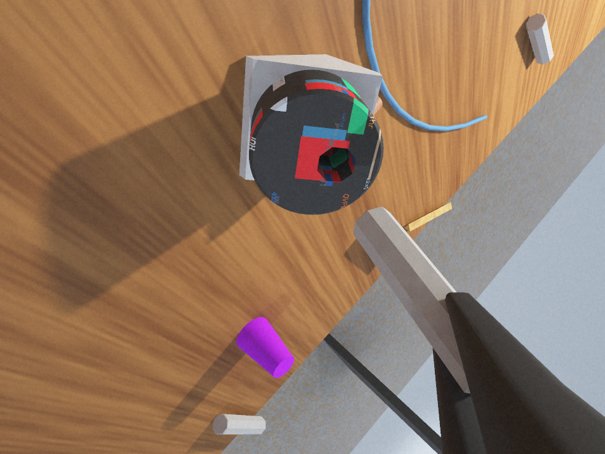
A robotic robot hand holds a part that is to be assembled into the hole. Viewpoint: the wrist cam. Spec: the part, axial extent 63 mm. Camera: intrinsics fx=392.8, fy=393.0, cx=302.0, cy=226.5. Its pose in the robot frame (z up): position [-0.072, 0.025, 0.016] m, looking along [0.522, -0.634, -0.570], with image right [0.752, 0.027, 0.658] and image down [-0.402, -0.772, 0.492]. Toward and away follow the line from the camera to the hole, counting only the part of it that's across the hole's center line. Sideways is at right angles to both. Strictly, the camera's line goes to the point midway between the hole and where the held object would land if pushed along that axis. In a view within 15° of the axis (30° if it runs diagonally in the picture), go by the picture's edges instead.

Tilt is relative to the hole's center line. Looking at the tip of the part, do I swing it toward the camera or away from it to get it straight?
Away
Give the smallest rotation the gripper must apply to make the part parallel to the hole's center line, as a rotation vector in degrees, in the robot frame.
[-9, -18, -4]
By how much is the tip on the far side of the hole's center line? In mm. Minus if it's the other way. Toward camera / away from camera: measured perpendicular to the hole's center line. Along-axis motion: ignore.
+11.6
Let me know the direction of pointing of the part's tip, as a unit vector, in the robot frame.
[0.32, 0.08, -0.95]
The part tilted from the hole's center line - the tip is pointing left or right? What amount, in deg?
Left, 13°
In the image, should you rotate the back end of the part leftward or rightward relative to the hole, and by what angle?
Leftward, 13°
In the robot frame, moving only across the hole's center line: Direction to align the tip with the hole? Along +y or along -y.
+y
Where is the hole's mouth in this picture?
(336, 165)
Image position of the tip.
(370, 222)
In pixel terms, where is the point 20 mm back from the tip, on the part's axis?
(400, 260)
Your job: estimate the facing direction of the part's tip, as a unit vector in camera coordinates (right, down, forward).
[-0.38, -0.65, 0.65]
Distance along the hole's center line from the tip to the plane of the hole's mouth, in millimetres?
29.8 mm
